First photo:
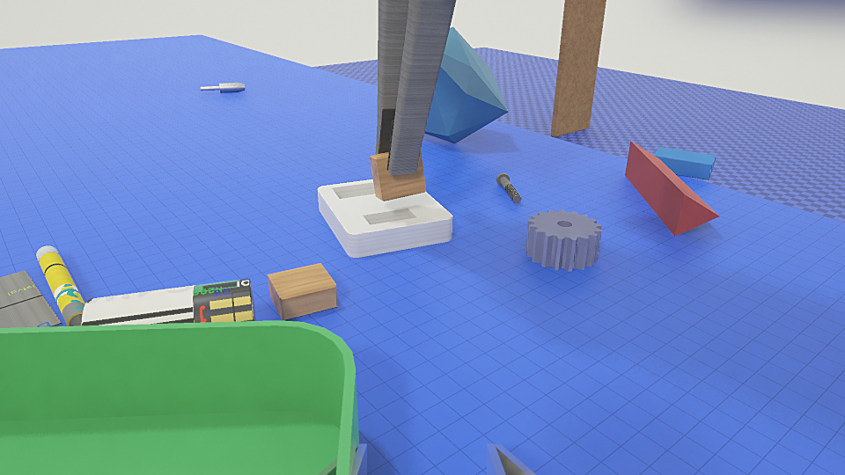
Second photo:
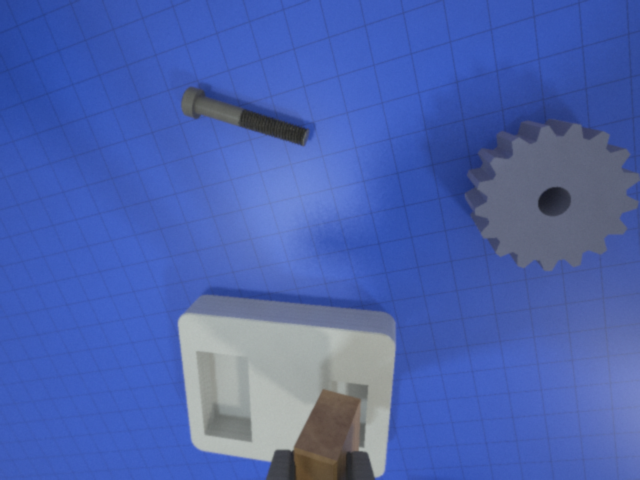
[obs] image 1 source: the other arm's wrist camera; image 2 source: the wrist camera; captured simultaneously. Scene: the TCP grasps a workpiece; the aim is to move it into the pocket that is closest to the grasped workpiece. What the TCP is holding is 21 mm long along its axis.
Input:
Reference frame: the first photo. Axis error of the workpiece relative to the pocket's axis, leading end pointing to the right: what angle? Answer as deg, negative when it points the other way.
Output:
7
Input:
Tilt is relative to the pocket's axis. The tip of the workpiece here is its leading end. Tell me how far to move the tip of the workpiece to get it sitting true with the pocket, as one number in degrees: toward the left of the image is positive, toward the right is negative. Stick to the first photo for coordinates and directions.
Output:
7°
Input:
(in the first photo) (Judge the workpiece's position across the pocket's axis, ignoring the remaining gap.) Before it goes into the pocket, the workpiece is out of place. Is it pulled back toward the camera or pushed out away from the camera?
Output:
Pushed out
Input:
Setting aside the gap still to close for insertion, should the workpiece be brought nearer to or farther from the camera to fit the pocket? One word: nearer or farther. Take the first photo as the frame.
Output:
nearer
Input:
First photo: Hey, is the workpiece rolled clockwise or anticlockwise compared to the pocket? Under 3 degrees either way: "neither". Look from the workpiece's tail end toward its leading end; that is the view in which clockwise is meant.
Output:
neither
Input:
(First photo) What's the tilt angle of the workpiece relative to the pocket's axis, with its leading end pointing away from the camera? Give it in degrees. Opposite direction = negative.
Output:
-9
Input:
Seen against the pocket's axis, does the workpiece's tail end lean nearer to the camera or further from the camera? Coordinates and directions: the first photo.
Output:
further
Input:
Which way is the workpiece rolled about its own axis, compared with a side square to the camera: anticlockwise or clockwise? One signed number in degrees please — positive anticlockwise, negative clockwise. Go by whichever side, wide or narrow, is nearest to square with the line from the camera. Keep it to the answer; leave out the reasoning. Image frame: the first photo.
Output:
18
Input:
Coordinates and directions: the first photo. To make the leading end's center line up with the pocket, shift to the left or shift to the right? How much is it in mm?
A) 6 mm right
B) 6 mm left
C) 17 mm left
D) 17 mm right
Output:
B
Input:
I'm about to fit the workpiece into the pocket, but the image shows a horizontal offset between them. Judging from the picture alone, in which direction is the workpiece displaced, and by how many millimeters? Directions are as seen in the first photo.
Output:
Right, 6 mm.
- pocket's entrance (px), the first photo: (389, 216)
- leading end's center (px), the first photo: (401, 195)
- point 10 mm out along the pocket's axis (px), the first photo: (389, 197)
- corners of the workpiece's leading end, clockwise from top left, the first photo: (377, 198), (417, 189), (424, 192), (383, 201)
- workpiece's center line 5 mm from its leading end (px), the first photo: (399, 185)
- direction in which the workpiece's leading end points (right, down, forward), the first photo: [0.12, 0.95, 0.30]
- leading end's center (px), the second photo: (341, 423)
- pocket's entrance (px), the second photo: (346, 414)
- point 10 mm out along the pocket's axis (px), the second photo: (342, 440)
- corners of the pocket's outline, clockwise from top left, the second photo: (327, 380), (368, 385), (364, 448), (326, 442)
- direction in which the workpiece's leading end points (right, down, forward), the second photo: [0.35, -0.38, 0.86]
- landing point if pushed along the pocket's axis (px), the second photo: (346, 398)
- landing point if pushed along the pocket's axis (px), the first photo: (401, 214)
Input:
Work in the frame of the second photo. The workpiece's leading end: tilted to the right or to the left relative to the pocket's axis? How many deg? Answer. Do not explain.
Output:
10 degrees right
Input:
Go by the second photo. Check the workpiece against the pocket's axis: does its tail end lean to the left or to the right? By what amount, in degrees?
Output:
10 degrees left
